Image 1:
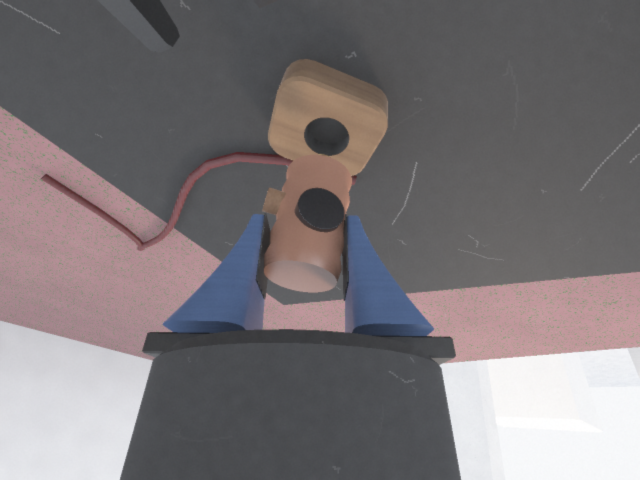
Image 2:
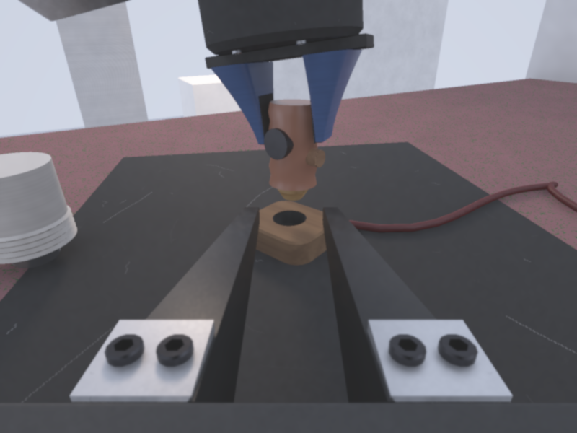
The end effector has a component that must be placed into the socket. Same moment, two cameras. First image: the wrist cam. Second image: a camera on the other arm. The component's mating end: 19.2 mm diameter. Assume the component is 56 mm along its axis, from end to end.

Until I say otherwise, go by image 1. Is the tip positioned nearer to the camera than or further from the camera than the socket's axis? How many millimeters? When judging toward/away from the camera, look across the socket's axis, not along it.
further, 5.0 mm
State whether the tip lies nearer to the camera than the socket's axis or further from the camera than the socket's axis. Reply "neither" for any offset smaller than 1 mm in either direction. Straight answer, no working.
further
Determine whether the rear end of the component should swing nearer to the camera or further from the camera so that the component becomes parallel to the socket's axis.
nearer
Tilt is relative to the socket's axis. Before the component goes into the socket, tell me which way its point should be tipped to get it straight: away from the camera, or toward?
Away
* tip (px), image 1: [322, 164]
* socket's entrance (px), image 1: [326, 137]
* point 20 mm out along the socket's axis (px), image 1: [320, 167]
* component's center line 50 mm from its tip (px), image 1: [303, 262]
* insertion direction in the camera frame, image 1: [0.14, -0.82, 0.56]
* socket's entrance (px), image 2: [289, 217]
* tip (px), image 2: [292, 197]
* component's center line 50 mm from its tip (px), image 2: [293, 113]
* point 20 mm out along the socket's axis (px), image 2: [289, 188]
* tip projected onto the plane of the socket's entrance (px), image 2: [292, 214]
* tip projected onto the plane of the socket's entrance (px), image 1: [325, 146]
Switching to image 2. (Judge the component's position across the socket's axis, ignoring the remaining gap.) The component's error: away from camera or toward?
Away from the camera.
